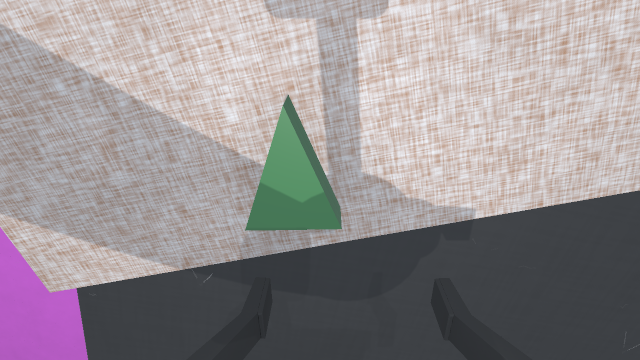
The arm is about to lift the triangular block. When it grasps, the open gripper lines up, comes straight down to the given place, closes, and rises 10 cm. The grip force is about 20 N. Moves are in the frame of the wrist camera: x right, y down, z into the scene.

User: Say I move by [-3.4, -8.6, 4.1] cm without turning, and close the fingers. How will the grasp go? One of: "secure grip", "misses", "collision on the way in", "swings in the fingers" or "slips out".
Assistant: secure grip
